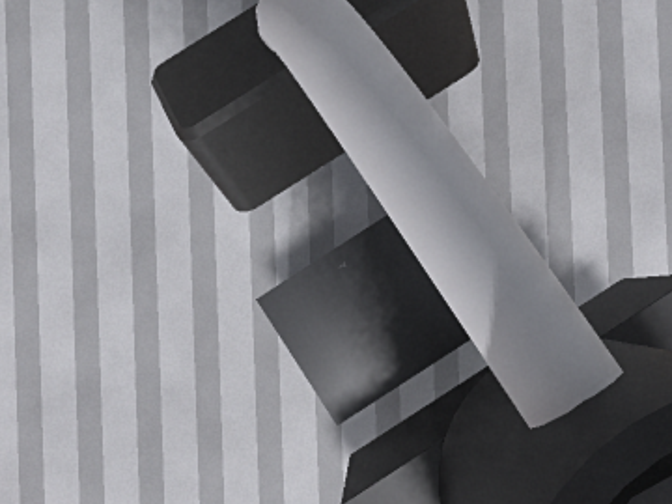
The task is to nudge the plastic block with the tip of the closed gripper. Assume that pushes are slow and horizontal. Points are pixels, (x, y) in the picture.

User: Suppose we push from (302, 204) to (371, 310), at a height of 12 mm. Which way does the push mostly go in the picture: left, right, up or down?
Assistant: down

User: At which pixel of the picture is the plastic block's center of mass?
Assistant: (371, 312)

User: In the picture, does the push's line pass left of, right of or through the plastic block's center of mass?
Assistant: Through it

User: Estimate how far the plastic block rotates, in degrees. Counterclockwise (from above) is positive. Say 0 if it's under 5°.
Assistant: 0
